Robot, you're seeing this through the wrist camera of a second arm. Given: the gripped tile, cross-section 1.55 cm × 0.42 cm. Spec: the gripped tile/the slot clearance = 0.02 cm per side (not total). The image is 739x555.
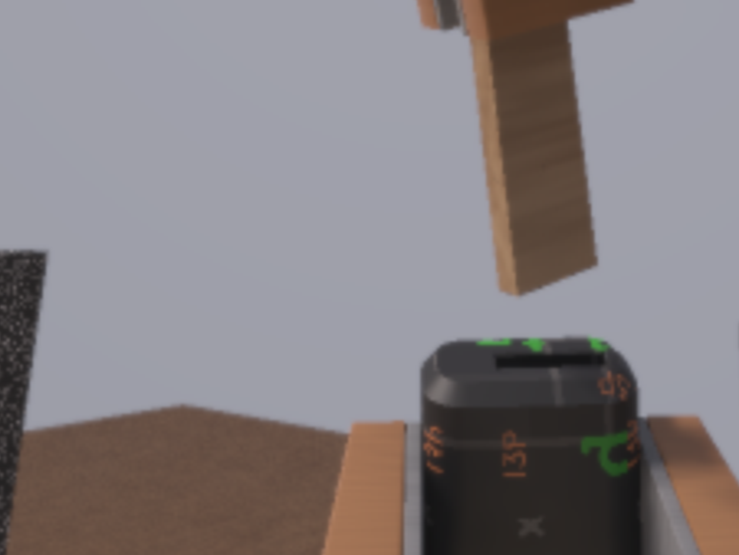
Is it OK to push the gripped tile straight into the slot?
Not yet. Swing the gripped tile's tail end 6° to the right, pivoting on its tip. Turn it 34° clockwise, as seen from its tail end. Then guide it straight in.
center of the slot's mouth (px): (551, 359)
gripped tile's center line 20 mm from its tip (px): (532, 137)
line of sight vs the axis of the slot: 67°
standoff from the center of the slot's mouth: 0.0112 m
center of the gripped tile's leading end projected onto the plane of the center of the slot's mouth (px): (550, 358)
